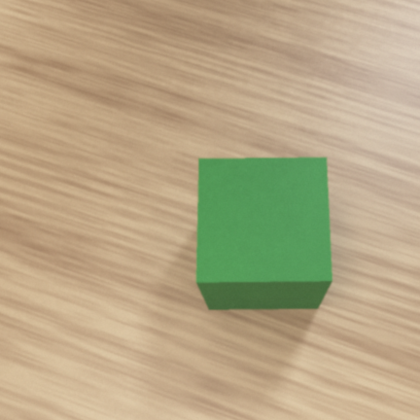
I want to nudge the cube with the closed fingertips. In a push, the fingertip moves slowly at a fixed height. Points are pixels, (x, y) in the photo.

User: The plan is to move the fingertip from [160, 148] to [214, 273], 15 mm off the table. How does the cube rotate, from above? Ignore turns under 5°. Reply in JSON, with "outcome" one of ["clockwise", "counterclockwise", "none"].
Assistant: {"outcome": "counterclockwise"}
